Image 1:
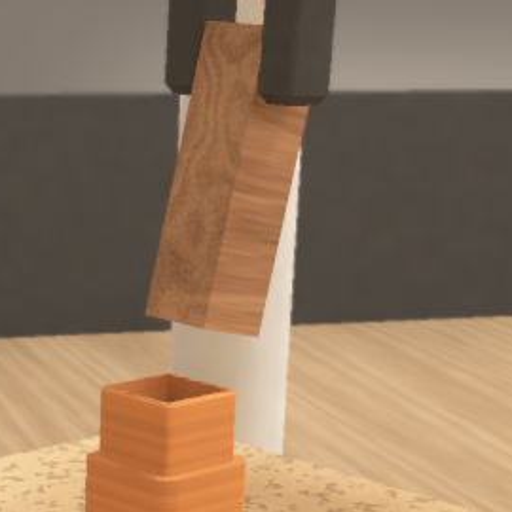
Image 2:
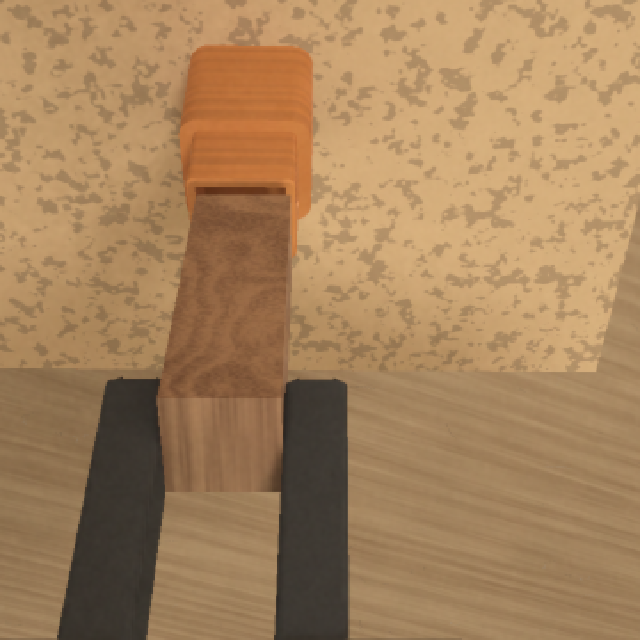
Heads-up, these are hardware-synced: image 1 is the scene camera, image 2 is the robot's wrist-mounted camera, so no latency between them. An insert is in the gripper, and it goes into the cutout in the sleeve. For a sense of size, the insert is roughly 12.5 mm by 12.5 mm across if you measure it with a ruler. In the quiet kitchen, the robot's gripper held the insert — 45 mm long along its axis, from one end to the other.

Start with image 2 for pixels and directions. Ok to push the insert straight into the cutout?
No. Tilt the insert's tail end 13° away from the camera, pivoting on its tip. Move the insert 5.6 mm away from the camera. Then guide it straight in.

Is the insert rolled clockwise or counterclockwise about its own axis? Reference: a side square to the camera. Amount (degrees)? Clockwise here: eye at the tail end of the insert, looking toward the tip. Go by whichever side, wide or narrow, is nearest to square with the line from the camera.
7° counterclockwise
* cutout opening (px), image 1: (168, 388)
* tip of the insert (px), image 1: (201, 326)
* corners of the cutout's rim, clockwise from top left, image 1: (109, 386), (168, 374), (228, 390), (168, 403)
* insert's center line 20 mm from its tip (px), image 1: (229, 196)
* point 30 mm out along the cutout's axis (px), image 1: (176, 192)
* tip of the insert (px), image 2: (244, 235)
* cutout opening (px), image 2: (242, 221)
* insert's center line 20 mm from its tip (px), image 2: (236, 316)
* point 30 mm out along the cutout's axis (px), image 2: (229, 378)
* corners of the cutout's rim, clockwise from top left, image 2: (194, 186), (286, 187), (288, 254), (201, 253)
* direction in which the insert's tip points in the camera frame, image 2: [-0.03, -0.54, 0.84]
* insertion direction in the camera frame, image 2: [-0.01, -0.71, 0.70]
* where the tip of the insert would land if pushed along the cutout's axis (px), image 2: (248, 191)
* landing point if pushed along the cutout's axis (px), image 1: (199, 384)
